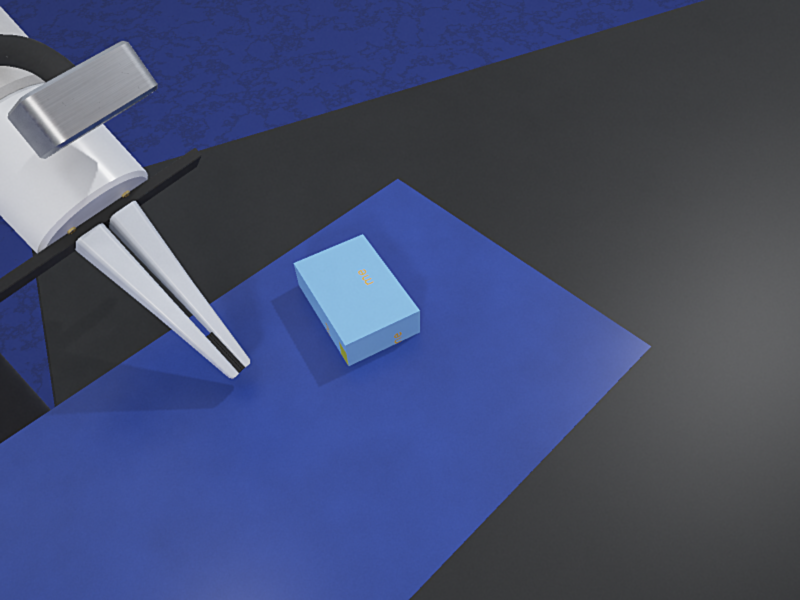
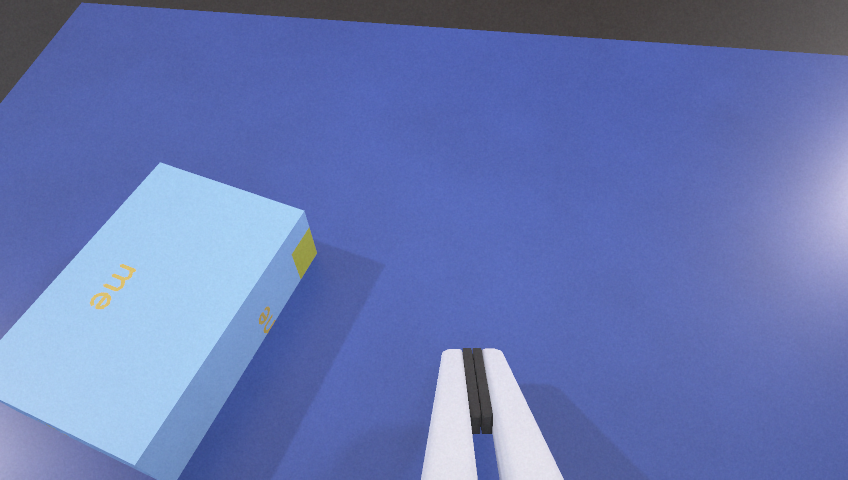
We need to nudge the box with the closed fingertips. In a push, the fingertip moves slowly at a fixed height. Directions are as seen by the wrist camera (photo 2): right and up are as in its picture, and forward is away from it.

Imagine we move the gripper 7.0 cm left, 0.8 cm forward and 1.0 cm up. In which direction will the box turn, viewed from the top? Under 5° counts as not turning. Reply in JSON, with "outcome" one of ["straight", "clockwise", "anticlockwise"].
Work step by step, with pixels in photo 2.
The push goes from (471, 355) to (199, 310).
In photo 2, it goes mostly left.
The center of mass is at (165, 308). Projected to the push's height, it's at (161, 303).
The push's line passes through the center of mass.
Pushing left, through the center of mass, slides it with almost no turn.
Answer: {"outcome": "straight"}
